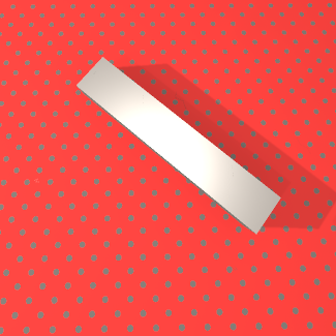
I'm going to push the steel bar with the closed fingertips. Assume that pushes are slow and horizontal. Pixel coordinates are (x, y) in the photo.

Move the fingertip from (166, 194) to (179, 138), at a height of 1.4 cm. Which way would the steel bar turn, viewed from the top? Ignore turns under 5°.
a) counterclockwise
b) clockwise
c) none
a
